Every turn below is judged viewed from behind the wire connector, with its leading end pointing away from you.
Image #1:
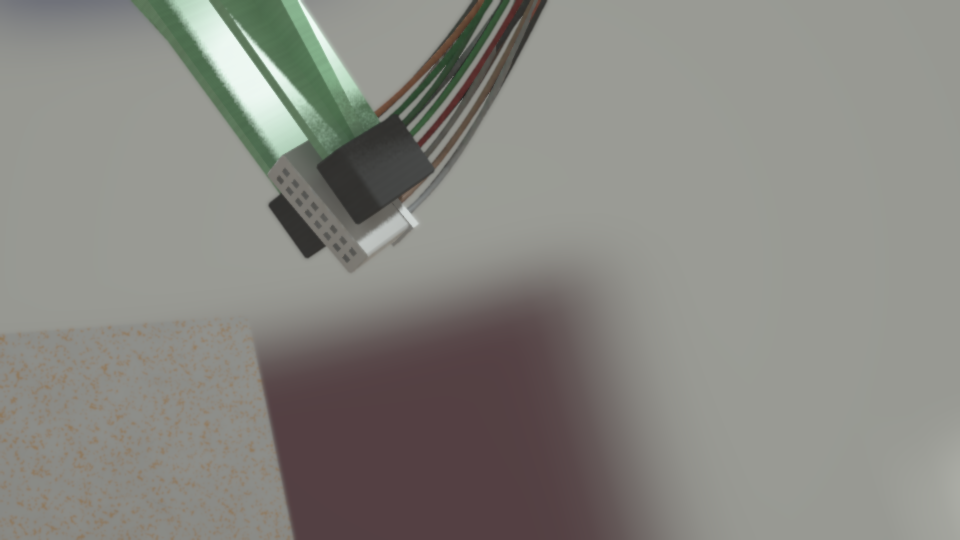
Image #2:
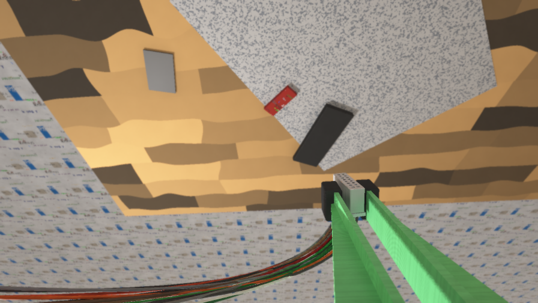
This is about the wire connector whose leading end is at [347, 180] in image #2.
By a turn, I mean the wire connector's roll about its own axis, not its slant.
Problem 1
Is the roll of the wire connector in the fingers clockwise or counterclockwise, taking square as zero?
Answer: clockwise
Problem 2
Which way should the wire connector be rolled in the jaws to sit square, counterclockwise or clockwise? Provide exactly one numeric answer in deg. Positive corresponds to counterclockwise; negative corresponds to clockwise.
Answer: 7.8
